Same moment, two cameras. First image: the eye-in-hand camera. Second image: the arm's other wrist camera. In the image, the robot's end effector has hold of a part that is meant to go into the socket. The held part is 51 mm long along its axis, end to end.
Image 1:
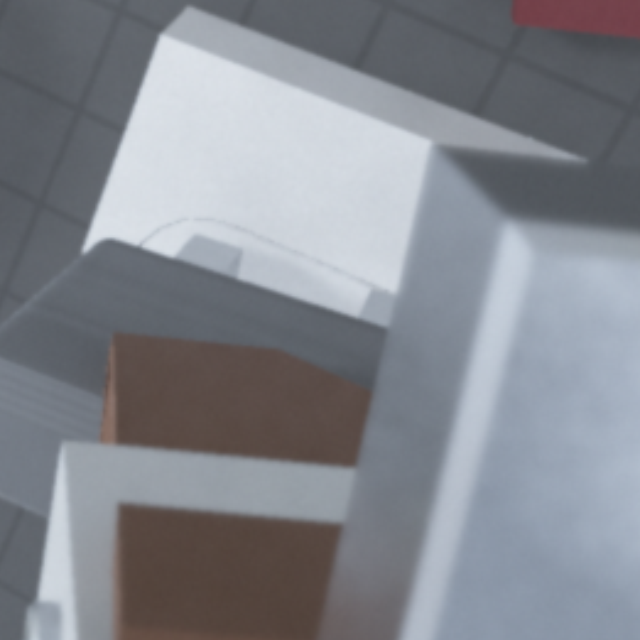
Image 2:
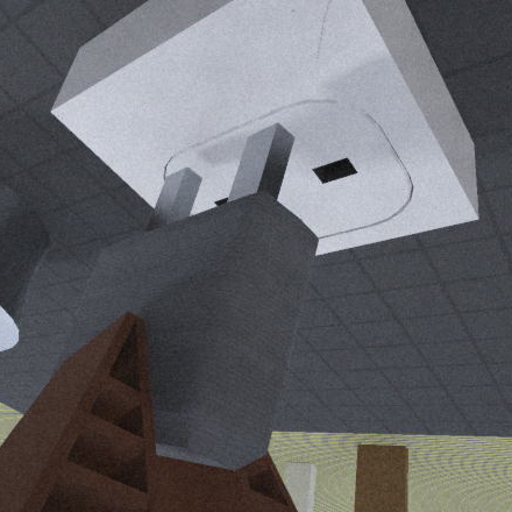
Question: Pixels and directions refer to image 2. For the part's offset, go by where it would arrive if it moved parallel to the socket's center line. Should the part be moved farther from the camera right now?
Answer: Yes
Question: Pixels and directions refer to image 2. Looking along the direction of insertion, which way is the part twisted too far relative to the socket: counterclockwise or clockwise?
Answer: counterclockwise
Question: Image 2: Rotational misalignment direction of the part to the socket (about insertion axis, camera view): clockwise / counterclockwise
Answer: counterclockwise
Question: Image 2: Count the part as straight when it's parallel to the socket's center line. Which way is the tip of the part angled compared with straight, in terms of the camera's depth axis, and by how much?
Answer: Toward the camera, 7°
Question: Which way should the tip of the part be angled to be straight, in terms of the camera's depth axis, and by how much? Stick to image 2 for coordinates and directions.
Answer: Away from the camera, 7°
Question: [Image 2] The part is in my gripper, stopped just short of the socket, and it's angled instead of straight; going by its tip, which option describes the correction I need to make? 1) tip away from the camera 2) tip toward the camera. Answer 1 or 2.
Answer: 1
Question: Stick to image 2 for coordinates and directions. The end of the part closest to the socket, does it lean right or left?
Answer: It leans right.
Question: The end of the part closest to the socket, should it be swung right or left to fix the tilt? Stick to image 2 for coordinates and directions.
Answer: It should be swung left.
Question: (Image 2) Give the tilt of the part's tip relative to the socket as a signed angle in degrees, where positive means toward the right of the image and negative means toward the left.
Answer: +5°
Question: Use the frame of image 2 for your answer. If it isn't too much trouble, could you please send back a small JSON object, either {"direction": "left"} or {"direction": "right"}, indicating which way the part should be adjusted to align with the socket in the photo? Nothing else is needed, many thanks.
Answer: {"direction": "right"}
